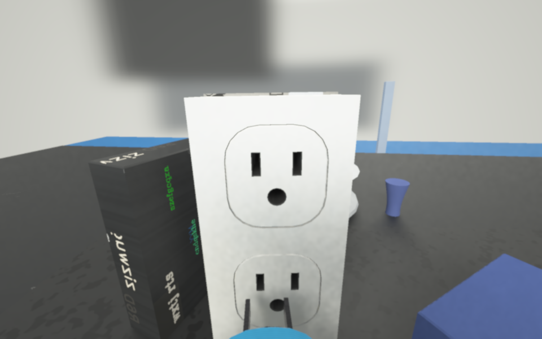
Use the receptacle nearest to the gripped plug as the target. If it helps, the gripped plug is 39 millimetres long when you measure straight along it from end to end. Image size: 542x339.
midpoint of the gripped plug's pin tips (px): (267, 317)
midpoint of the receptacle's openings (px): (277, 293)
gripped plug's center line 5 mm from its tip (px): (267, 330)
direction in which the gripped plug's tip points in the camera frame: [-0.04, -0.27, 0.96]
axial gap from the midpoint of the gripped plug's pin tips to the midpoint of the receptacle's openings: 7.9 mm
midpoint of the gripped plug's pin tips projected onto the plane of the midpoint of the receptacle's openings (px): (267, 298)
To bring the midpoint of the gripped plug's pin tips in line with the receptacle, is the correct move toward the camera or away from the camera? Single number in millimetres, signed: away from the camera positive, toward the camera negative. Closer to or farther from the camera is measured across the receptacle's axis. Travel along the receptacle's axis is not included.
-2.2
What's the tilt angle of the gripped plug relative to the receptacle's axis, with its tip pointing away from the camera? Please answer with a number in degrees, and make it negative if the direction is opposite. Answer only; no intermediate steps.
2
